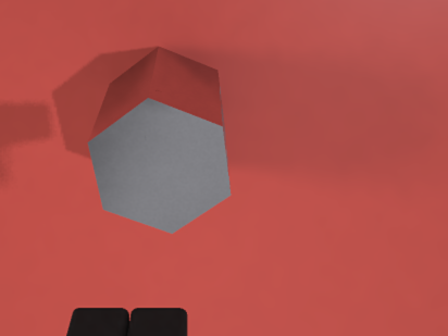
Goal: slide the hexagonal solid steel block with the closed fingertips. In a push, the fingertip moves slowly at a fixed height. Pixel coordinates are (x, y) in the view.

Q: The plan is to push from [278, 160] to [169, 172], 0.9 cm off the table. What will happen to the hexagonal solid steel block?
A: It slides, and turns clockwise by about 25° (seen from above).
